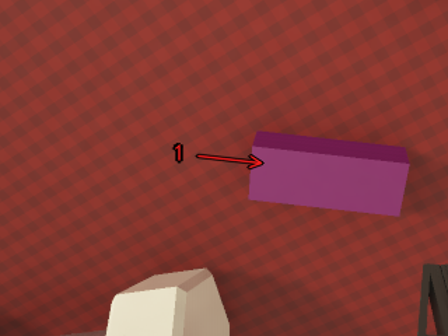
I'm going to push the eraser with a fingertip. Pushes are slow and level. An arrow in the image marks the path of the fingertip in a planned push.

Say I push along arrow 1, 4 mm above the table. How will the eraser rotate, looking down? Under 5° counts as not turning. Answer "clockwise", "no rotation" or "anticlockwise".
no rotation
